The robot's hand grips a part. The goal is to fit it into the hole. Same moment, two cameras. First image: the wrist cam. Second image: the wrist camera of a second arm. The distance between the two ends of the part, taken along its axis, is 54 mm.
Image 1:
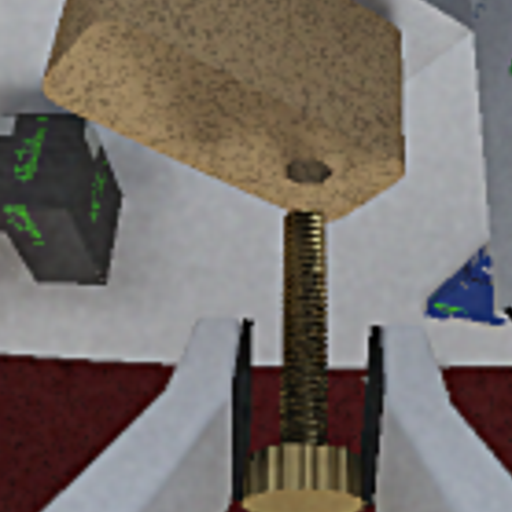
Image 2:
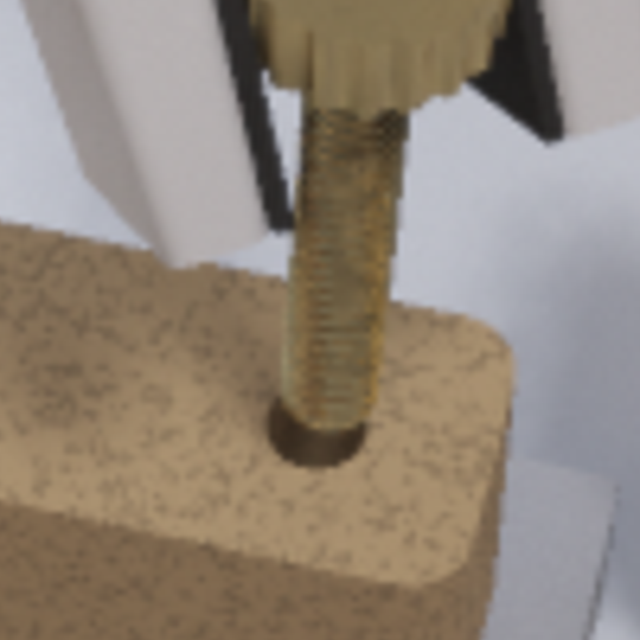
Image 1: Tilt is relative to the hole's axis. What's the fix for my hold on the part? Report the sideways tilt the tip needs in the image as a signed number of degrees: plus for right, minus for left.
2°
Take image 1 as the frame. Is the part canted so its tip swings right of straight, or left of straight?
Left
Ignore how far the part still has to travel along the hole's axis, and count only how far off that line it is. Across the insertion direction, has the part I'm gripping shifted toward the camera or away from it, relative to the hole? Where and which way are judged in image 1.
It has shifted away from the camera.
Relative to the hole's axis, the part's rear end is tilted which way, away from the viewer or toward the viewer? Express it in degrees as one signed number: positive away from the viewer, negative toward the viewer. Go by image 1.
0
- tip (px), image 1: [304, 218]
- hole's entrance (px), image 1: [307, 172]
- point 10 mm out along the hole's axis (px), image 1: [305, 217]
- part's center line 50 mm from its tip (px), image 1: [303, 480]
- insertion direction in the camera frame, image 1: [0.05, -0.72, 0.69]
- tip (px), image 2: [329, 393]
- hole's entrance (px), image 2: [316, 425]
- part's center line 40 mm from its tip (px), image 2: [359, 73]
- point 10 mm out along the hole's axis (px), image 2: [317, 357]
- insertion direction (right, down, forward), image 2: [-0.03, 0.54, 0.84]
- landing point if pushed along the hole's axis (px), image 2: [328, 450]
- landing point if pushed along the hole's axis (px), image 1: [307, 180]
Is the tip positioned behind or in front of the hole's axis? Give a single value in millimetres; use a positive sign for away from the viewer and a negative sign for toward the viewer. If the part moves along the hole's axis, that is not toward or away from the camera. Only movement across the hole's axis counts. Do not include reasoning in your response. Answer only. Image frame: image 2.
-2.4
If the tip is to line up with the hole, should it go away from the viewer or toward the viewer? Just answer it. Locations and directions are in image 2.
away
